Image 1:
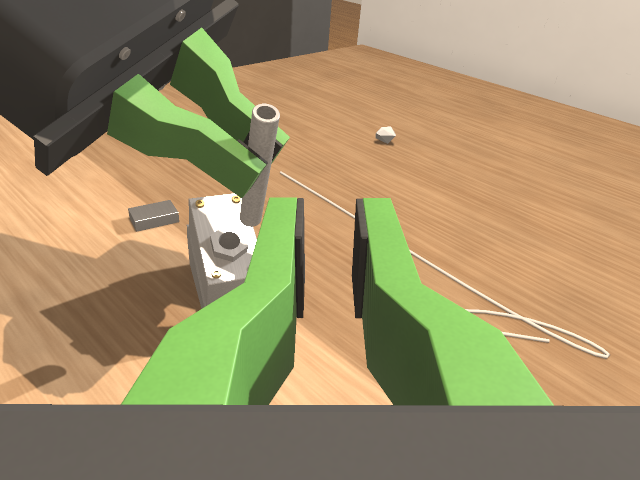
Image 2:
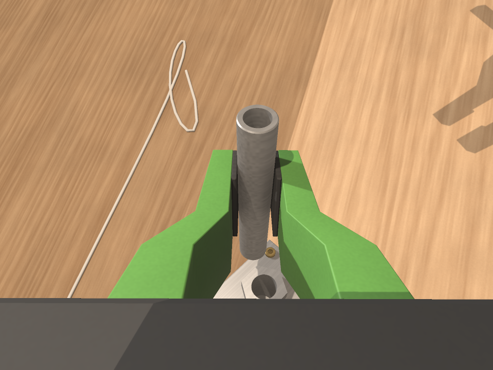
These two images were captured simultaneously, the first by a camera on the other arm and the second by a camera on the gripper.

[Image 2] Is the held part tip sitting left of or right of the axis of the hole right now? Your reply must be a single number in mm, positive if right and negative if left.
-6
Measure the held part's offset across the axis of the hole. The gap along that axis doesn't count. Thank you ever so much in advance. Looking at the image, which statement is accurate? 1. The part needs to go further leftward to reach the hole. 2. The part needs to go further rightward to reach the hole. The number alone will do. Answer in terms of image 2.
2
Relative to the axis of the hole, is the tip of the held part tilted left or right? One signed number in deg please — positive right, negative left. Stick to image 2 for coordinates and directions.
0
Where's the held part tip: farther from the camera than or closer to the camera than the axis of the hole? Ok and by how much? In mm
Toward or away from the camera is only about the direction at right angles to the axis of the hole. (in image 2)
8 mm farther
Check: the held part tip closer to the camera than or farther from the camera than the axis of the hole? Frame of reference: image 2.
Farther
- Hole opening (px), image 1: (229,240)
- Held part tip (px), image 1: (250,217)
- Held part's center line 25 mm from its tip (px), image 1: (255,186)
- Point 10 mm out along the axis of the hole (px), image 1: (230,230)
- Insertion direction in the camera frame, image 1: [-0.20, 0.56, 0.81]
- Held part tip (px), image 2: (252,247)
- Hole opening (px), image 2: (264,286)
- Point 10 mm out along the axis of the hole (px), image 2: (265,277)
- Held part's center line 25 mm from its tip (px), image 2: (254,215)
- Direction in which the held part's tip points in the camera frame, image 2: [-0.01, 0.62, 0.78]
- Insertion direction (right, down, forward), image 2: [-0.01, 0.62, 0.78]
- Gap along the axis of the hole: 22 mm
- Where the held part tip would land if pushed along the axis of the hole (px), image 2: (252,269)
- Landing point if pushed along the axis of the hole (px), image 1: (247,241)
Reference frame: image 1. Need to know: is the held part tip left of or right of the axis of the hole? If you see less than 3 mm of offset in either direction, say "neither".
Right
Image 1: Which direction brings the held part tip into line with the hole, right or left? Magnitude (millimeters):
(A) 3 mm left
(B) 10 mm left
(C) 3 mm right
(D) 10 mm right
B
